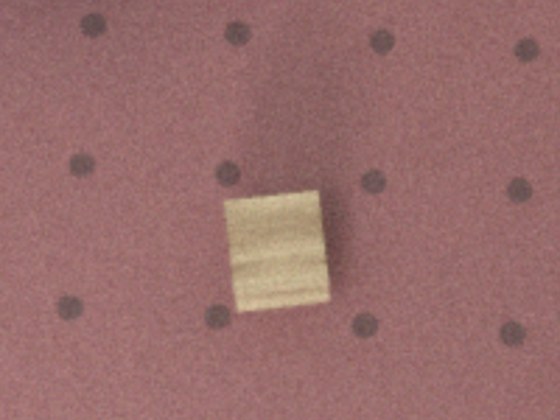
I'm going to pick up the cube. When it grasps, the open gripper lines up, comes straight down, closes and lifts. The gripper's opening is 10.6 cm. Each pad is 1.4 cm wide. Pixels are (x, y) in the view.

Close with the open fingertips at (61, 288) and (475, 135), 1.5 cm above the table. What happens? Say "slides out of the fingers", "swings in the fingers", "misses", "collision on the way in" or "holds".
holds
